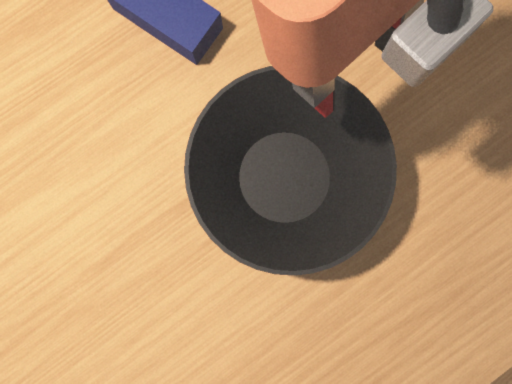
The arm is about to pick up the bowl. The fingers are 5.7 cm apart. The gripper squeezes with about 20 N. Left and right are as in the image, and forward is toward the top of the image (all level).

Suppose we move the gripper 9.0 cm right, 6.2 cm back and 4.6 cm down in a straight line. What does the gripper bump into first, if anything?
The bowl
